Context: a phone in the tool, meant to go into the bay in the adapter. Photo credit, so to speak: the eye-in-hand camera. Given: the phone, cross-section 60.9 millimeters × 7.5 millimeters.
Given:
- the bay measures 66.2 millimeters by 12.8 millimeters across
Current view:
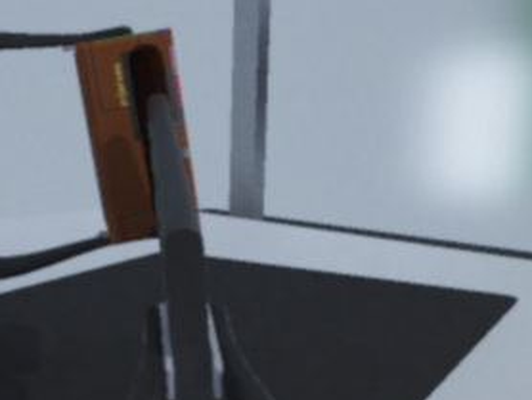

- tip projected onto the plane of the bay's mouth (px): x=161, y=175
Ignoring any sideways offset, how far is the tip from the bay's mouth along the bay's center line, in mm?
Unclear from nearly end-on: roughly 0 to 14 mm. A side view would help.
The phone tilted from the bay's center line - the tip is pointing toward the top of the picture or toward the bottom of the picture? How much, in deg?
10 degrees up
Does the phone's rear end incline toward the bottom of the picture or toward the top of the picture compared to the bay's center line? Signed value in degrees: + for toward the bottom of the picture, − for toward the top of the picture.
10
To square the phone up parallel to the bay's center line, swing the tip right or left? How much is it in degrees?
5 degrees left
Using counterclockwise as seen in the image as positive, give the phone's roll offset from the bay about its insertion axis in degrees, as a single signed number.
-4
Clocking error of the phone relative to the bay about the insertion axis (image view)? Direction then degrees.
CW 4 deg
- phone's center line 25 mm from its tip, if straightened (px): x=173, y=184
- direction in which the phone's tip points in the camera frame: [-0.01, -0.40, 0.92]
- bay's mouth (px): x=157, y=135
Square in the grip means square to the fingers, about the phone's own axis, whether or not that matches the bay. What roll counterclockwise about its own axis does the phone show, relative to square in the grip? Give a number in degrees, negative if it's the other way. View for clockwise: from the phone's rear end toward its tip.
3
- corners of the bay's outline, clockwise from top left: x=125, y=47, x=160, y=41, x=187, y=217, x=155, y=223
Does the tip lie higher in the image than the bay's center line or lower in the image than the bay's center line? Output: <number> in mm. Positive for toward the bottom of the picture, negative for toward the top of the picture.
15
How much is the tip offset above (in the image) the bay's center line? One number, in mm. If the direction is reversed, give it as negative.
-15
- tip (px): x=163, y=176
